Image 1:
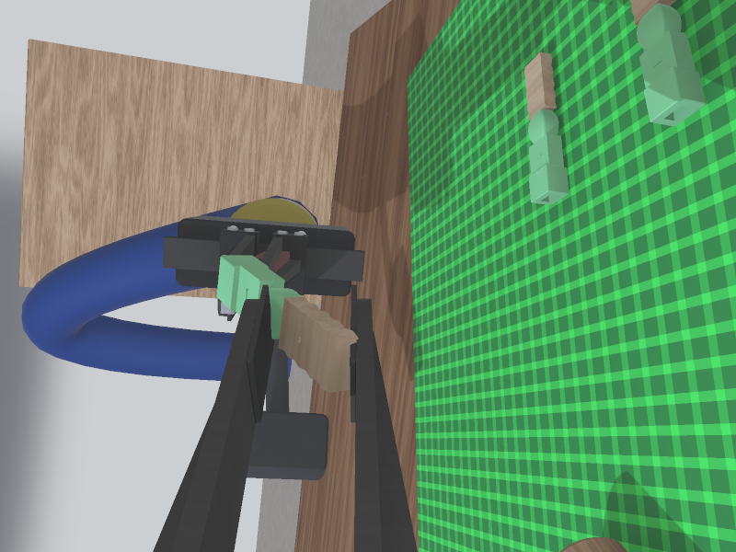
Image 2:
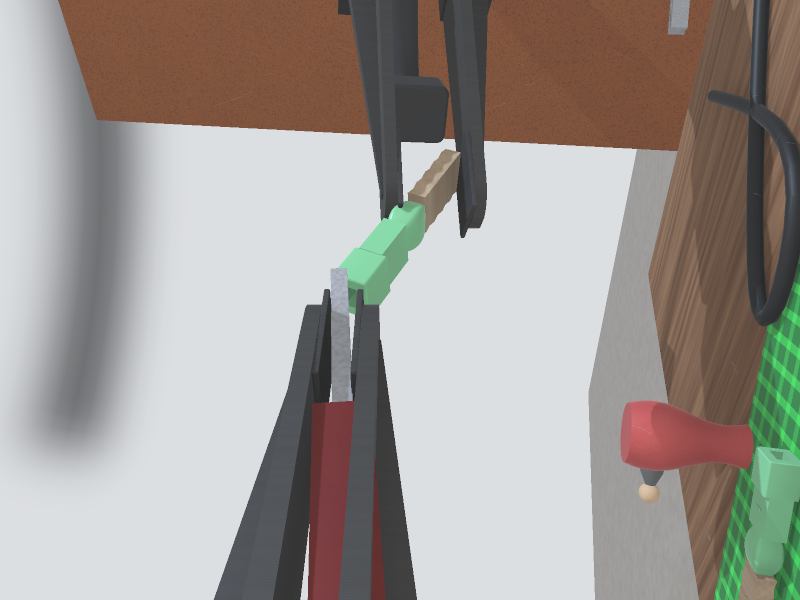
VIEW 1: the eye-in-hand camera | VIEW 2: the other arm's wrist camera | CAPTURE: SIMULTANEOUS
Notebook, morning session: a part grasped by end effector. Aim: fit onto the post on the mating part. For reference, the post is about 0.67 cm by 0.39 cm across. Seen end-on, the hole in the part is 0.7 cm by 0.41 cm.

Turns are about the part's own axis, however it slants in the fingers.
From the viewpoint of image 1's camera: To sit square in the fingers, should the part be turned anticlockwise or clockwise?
anticlockwise
